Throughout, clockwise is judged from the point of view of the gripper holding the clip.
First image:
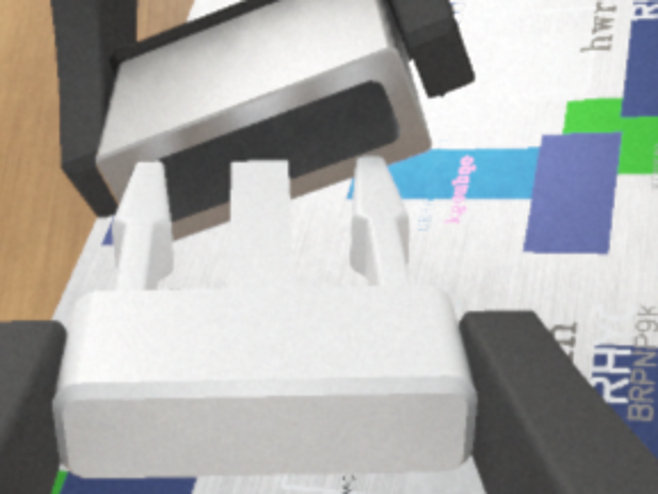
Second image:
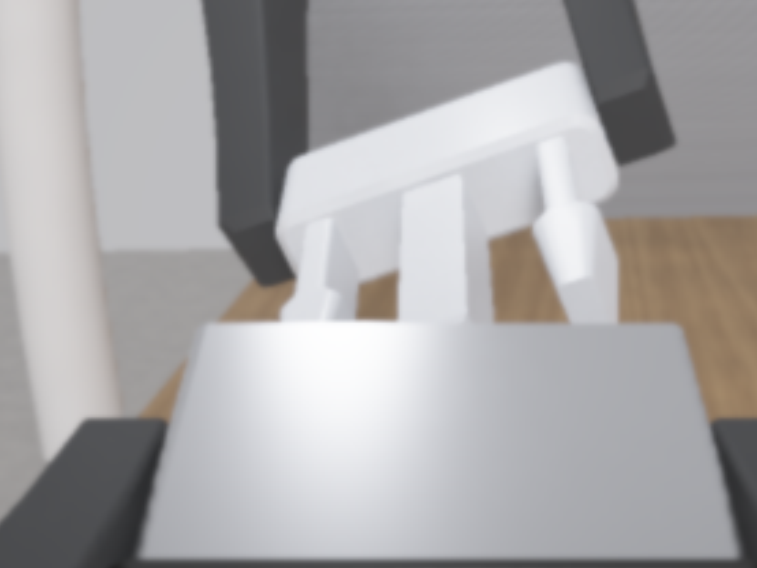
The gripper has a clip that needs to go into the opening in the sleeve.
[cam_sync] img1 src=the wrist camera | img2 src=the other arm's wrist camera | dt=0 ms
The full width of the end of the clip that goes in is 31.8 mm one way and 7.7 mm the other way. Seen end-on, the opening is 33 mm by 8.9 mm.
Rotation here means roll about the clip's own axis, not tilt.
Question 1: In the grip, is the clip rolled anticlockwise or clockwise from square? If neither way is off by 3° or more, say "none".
none
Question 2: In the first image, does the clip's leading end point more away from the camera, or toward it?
Away
